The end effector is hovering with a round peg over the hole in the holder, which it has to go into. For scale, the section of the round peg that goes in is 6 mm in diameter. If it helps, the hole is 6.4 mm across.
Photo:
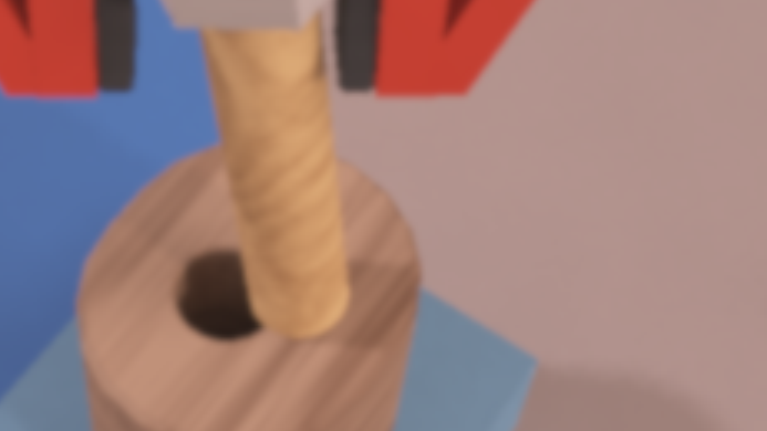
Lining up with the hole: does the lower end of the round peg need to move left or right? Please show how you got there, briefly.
Bottom at (299, 294), hole at (226, 293)
Gap along the axis ≈ 0.5 mm
Pushed straight in, it lands at (299, 297)
Its miss has a component of 72.8 px right
Scale that way ≈ 16.2 px/mm
Offset = 72.8 / 16.2 = 4.5 mm
Final answer: left

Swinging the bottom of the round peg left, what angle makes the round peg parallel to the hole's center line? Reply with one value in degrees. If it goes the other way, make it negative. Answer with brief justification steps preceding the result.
Bottom at (299, 294)
20 mm back along its center line: (272, 109)
If it were straight, that would be at (316, 109)
The difference has a component of 43.1 px left
At about 19.23 px/mm, that's 43.1 / 19.23 = 2.2 mm
Its back end leans asin(2.2 / 20) = 6° that way, so its bottom points right
Final answer: 6

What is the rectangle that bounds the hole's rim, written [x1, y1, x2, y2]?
[174, 248, 278, 339]

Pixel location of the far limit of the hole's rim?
(229, 248)
